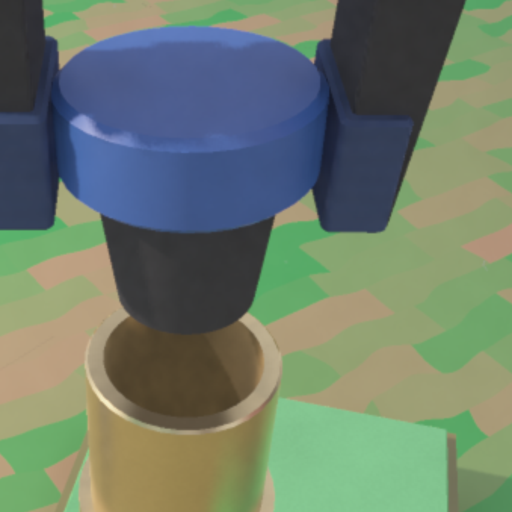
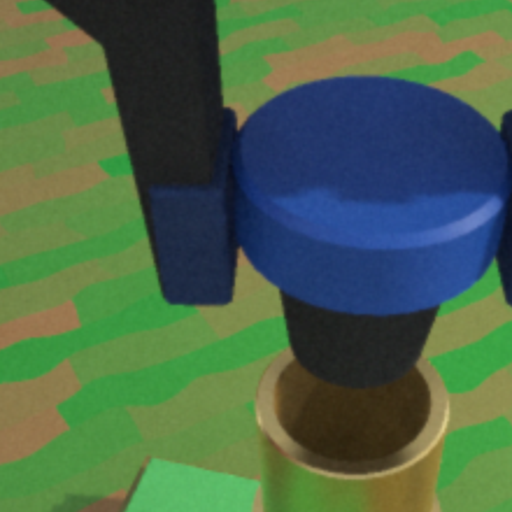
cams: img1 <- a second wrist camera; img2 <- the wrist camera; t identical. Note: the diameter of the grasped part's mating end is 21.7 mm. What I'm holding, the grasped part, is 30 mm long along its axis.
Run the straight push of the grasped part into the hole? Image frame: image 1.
Yes. It's lined up and straight, so slide it straight in.
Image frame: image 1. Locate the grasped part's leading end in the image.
(186, 288)
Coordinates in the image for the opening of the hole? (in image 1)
(183, 355)
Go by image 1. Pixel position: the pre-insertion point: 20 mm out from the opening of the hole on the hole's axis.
(189, 241)
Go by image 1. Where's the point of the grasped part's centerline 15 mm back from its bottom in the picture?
(187, 190)
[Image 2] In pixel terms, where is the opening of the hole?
(352, 397)
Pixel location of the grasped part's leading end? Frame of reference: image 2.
(356, 335)
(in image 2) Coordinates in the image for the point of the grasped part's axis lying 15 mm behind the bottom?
(364, 250)
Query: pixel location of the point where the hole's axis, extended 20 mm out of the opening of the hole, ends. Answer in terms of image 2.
(357, 293)
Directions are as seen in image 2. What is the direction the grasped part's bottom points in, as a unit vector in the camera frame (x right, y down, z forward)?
[-0.04, 0.67, 0.74]
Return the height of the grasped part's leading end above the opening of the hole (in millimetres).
12.3
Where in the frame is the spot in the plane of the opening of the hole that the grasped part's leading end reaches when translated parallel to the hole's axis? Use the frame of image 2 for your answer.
(353, 396)
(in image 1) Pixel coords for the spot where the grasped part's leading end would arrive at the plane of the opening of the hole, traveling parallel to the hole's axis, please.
(182, 356)
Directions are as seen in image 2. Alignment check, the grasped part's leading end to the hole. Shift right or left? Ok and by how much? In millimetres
0.1 mm left
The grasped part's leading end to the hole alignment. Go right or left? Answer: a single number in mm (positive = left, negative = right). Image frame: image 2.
0.1
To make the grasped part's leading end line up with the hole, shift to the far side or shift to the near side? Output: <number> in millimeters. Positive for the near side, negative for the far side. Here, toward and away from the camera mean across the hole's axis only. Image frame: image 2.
0.1
